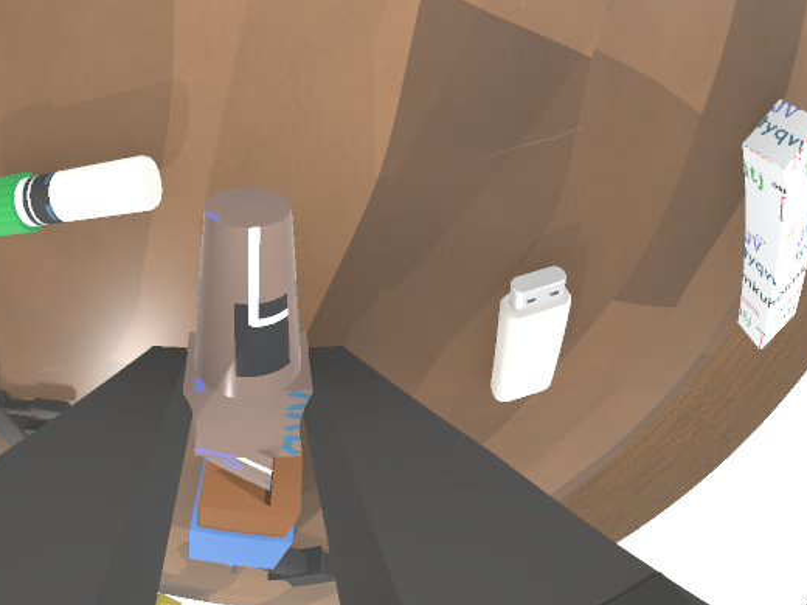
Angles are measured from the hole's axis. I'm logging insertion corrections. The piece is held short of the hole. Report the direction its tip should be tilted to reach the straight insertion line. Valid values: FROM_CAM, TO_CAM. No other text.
TO_CAM

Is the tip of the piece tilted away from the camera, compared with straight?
Yes

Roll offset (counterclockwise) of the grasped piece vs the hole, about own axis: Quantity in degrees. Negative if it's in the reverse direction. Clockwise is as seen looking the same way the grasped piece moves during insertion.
5.9

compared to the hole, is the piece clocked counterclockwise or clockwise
counterclockwise

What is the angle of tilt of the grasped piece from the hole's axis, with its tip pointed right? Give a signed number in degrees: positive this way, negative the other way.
5.9

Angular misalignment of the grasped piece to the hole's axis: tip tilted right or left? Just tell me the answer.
right

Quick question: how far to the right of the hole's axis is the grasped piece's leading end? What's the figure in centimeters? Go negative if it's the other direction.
-0.26

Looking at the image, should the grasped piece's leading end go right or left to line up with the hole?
right

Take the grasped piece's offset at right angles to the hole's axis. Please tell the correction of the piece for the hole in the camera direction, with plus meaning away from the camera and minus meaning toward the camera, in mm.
+2.1 mm

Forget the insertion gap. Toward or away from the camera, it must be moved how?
Away from the camera
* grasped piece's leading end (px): [247, 461]
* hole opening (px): [253, 475]
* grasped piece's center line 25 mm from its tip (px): [247, 414]
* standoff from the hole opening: 1.28 cm
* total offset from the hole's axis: 0.33 cm
